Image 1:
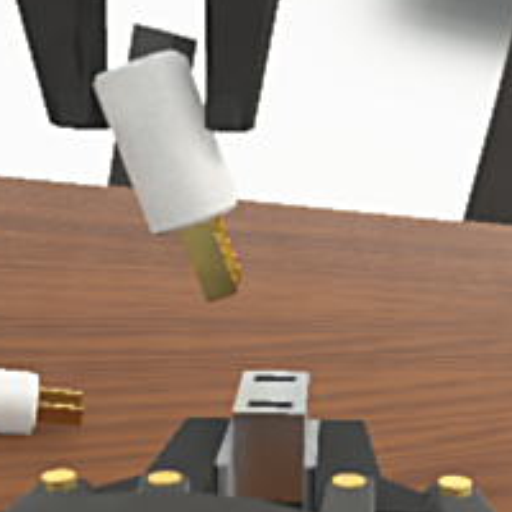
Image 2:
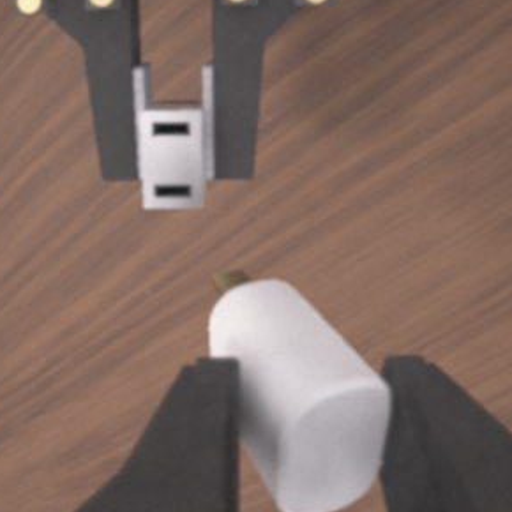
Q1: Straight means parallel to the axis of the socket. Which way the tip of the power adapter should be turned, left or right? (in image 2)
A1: It should be turned to the right.
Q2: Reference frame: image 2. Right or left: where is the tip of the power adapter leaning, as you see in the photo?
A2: left
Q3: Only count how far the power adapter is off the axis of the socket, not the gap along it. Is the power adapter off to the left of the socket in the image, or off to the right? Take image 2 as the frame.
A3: It's off to the right.
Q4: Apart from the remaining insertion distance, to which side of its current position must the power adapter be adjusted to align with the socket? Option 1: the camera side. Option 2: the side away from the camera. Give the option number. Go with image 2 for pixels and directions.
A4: 1
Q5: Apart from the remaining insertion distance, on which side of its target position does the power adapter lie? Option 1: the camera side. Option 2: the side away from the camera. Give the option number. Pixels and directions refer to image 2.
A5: 2
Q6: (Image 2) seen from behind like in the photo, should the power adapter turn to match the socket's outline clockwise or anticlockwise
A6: clockwise
